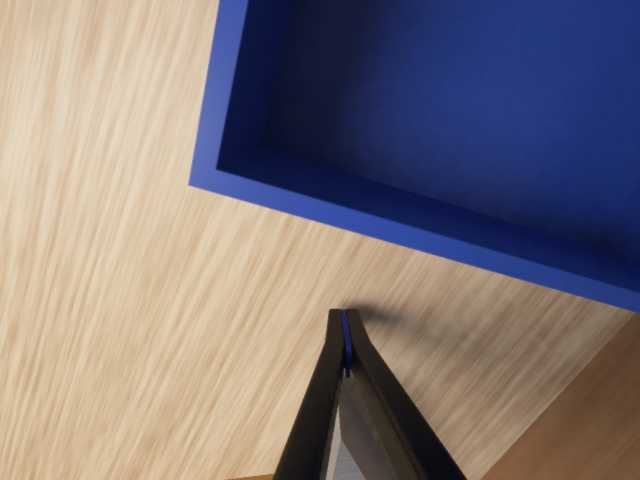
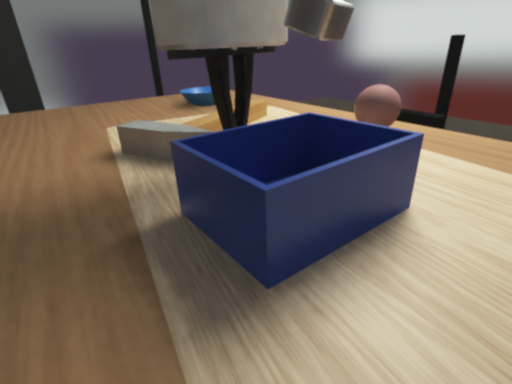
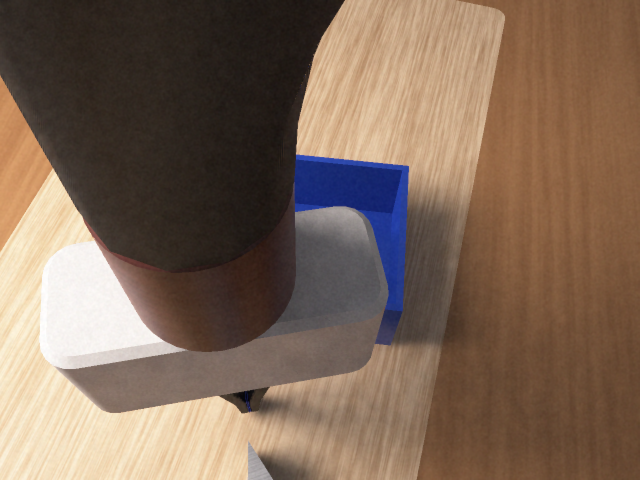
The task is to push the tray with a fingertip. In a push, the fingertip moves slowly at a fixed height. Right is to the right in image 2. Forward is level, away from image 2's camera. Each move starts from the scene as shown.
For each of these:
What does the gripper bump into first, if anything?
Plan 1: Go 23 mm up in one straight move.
Nothing
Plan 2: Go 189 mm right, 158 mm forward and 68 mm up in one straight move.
Nothing
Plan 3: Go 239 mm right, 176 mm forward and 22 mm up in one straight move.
The ball
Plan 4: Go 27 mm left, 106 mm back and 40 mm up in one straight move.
The tray
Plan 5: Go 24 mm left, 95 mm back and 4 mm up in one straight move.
The tray
